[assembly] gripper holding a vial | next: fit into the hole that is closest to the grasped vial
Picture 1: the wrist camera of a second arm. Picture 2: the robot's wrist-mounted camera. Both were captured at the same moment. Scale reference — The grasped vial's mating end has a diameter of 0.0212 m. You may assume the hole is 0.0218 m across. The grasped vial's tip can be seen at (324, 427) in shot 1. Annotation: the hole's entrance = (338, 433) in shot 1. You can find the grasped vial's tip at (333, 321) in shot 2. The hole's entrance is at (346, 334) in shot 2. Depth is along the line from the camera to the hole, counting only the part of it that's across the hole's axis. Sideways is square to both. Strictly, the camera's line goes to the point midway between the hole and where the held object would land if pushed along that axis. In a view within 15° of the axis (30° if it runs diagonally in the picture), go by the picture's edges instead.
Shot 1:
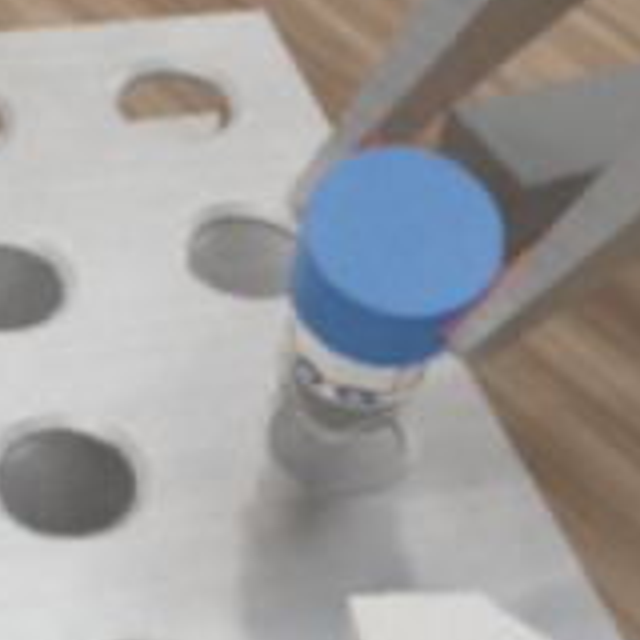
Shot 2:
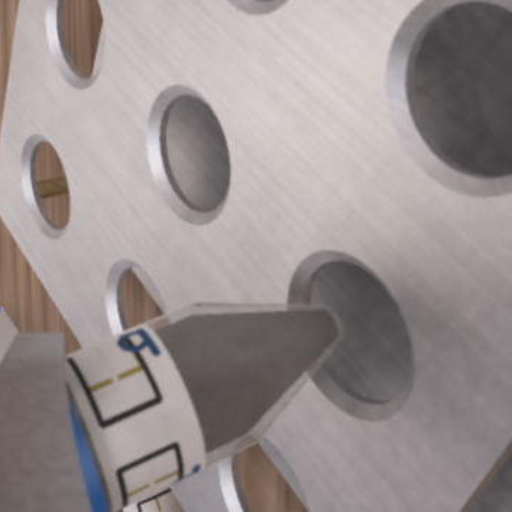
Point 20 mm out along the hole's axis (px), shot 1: (363, 340)
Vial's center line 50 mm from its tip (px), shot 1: (393, 253)
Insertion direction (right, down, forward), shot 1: [-0.09, 0.66, 0.74]
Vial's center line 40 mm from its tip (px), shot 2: (87, 432)
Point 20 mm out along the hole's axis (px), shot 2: (241, 376)
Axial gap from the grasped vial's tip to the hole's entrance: 0.9 mm
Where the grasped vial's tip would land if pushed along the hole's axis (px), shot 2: (338, 320)
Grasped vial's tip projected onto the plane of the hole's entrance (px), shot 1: (323, 431)

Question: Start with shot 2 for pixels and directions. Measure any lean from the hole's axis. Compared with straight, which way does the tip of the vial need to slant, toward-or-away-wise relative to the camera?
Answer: Away from the camera

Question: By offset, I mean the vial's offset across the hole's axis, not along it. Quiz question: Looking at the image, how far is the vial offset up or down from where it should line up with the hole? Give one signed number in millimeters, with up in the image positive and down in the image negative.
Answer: +2.4 mm

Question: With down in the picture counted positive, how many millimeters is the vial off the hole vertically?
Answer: -2.4 mm

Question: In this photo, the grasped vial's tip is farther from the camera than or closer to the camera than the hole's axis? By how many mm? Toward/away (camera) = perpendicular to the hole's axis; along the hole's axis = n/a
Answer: Farther, 0.3 mm
